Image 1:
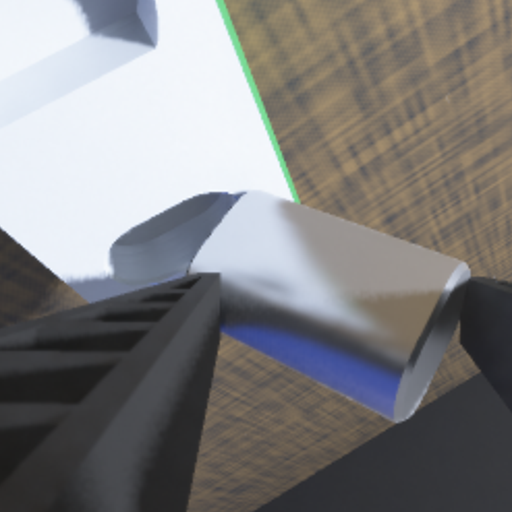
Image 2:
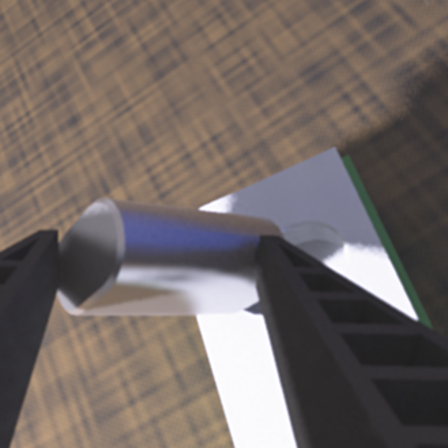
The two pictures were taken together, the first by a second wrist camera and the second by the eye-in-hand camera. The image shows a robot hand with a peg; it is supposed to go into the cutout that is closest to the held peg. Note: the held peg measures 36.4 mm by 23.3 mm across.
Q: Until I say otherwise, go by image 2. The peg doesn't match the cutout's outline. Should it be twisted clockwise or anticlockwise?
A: anticlockwise

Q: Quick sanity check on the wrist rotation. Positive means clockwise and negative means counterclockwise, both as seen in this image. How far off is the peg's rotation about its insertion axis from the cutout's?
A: 5°

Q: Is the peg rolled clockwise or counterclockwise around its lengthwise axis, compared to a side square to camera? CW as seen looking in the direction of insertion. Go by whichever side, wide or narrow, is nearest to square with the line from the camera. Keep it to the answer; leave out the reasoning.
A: Counterclockwise

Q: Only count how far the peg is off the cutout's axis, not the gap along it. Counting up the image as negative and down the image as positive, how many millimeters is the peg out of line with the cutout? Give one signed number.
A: +2.0 mm

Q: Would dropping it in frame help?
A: No

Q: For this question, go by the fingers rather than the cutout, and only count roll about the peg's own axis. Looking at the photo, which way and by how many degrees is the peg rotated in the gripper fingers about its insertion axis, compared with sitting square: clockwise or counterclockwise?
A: counterclockwise, 24°

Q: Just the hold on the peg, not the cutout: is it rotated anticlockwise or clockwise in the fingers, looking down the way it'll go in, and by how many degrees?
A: Anticlockwise, 24°

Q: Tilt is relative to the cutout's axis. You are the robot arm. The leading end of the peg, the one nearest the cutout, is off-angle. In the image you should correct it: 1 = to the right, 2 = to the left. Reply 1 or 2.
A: 2

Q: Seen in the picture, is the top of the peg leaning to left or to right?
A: left

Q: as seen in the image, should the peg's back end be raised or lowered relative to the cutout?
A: it should be raised.

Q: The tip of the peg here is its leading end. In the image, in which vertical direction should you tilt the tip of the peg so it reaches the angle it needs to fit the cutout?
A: Down

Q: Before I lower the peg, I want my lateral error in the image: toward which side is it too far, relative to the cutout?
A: The left.
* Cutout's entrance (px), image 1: (177, 240)
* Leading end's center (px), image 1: (227, 252)
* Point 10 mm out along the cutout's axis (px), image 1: (190, 270)
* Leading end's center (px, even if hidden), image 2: (246, 267)
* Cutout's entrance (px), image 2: (285, 267)
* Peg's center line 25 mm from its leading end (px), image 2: (178, 263)
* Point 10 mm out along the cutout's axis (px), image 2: (277, 256)
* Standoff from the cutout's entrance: 10.0 mm
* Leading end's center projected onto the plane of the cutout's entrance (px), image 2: (255, 278)
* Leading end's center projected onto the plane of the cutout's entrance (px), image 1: (213, 223)

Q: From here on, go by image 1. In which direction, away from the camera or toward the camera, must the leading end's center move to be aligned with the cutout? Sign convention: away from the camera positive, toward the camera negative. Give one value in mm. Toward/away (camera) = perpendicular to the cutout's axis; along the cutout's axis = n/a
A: 0.3

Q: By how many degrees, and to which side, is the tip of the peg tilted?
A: 34° to the left

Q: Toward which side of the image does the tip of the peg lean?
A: Left
